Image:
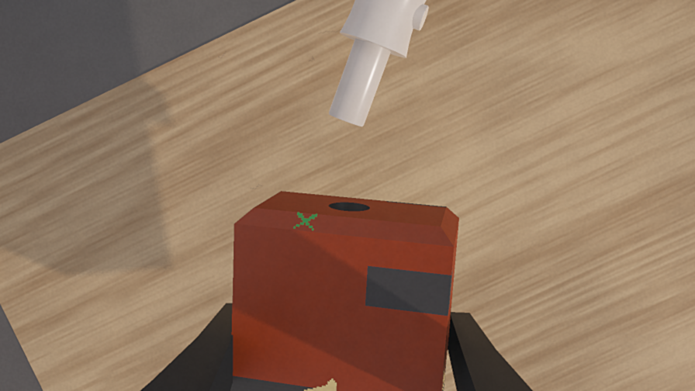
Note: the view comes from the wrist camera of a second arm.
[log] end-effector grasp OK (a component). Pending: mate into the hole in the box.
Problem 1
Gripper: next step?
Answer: Swing the component's rear end 17° to the left and 3° toward the viewer, pivoting on its leading end. Move the component 1.4 mm to the right and 0.8 mm toward the viewer. Then slide it straight in.
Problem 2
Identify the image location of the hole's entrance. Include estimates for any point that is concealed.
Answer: (349, 206)
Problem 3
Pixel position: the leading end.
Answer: (345, 120)
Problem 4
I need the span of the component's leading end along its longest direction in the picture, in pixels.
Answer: 37
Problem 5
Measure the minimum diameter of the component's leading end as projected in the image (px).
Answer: 2
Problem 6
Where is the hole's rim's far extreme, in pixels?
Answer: (349, 202)
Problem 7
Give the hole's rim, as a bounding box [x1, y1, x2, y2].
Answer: [328, 202, 370, 211]
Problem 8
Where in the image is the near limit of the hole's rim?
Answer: (349, 211)
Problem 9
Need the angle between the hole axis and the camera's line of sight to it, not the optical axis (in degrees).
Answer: 78
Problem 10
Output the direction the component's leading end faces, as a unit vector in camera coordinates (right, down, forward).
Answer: [-0.34, 0.93, 0.15]
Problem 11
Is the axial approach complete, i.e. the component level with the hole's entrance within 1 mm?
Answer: No
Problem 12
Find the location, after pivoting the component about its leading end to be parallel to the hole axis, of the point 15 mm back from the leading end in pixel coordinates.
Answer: (350, 29)
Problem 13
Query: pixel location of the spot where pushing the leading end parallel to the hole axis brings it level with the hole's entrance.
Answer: (341, 205)
